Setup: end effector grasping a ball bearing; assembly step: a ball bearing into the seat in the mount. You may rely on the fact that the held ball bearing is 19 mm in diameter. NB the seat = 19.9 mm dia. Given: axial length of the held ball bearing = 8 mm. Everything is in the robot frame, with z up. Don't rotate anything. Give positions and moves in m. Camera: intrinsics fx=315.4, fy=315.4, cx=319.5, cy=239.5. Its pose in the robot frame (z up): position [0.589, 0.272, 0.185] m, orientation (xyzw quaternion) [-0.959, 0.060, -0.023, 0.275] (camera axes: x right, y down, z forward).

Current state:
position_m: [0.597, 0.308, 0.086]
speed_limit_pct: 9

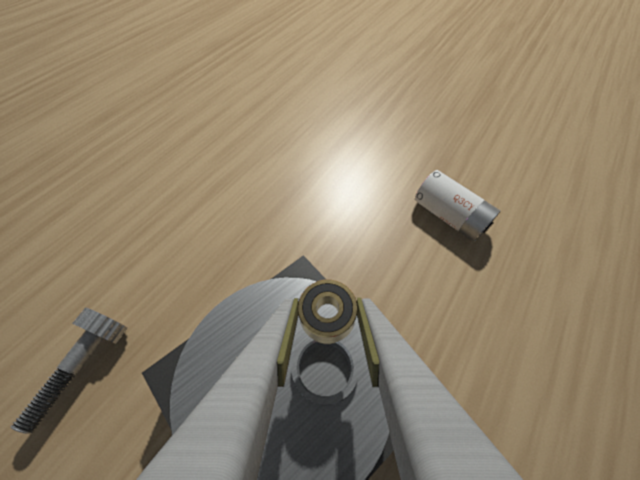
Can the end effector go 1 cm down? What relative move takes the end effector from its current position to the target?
[0.000, 0.000, -0.010]
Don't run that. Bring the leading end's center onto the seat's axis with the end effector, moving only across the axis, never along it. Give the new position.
[0.595, 0.296, 0.086]
